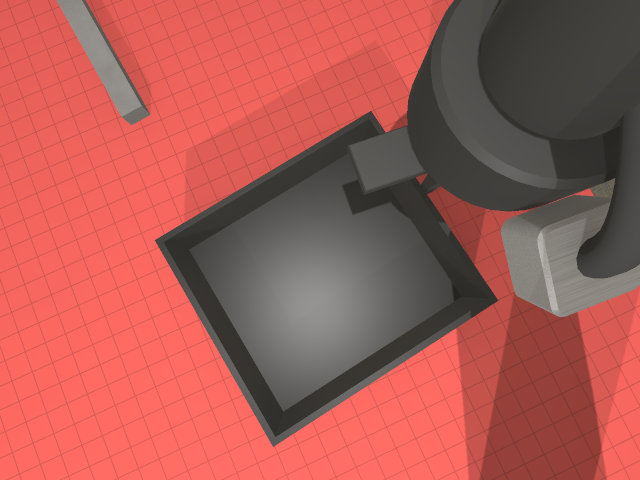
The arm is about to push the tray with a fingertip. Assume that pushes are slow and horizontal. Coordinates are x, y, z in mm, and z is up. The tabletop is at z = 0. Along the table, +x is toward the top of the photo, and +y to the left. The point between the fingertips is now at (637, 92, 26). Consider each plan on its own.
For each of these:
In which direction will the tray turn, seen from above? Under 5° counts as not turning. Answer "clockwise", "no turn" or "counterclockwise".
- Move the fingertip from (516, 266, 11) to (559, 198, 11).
no turn
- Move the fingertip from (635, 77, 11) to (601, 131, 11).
no turn
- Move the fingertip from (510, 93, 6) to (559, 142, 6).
no turn
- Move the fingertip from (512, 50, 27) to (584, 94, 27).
counterclockwise
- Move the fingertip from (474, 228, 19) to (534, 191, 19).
no turn
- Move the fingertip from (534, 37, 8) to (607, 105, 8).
counterclockwise
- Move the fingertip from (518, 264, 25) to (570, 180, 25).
no turn
